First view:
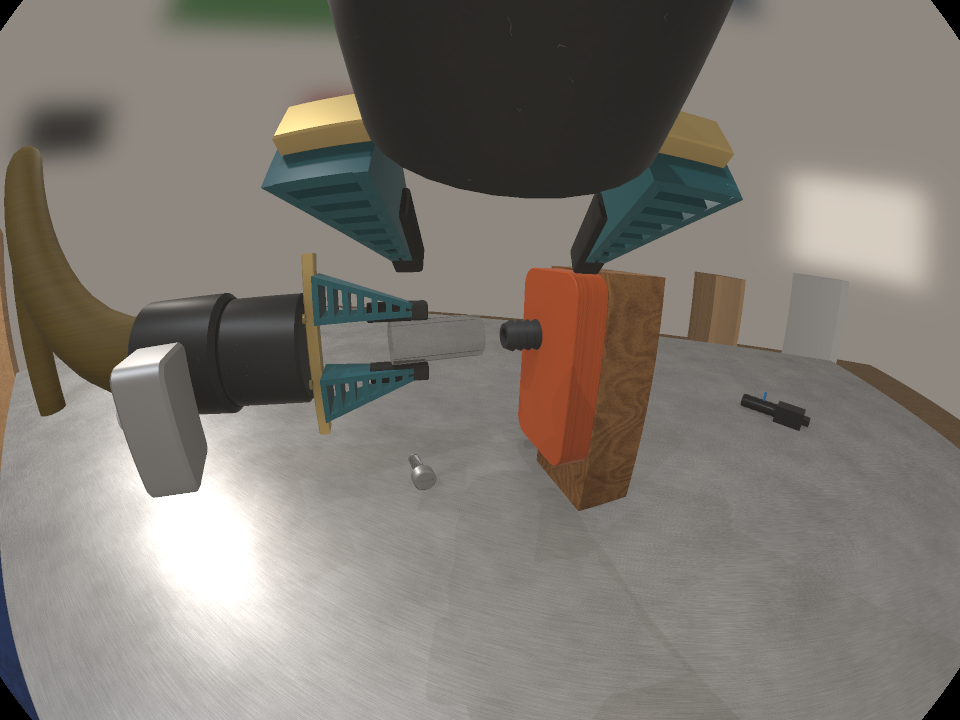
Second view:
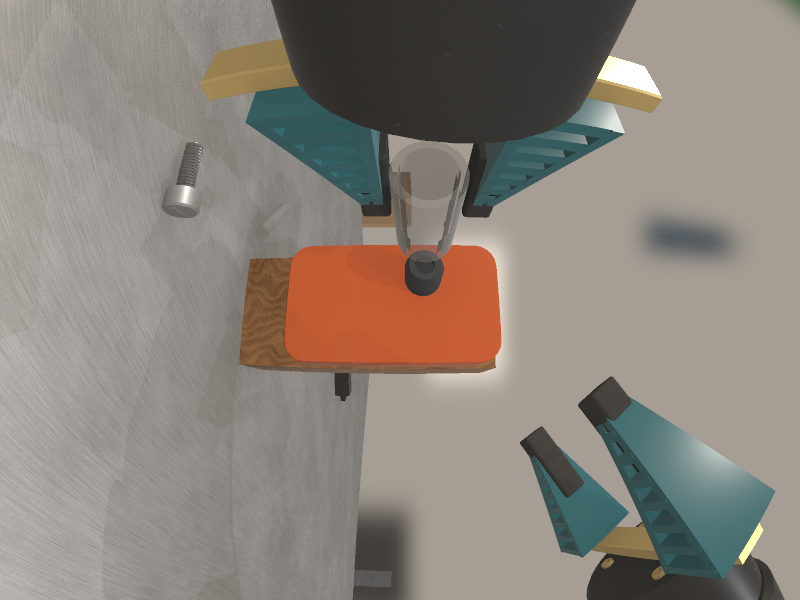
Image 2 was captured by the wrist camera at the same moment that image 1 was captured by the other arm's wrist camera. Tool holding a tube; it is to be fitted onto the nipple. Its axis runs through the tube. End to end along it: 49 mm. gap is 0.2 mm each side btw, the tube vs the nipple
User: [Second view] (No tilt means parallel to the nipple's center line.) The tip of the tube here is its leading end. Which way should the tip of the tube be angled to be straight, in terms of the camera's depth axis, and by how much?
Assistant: Toward the camera, 4.1°

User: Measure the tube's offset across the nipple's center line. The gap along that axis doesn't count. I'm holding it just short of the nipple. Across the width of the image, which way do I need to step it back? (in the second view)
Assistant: To the right.

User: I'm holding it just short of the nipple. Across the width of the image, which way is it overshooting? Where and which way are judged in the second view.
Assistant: To the left.

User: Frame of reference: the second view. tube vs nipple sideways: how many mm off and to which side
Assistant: 1.6 mm, left

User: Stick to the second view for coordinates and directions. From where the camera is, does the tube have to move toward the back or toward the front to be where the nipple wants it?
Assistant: front

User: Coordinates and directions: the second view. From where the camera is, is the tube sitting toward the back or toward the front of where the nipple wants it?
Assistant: back

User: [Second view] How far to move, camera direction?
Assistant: 7.8 mm toward the camera.
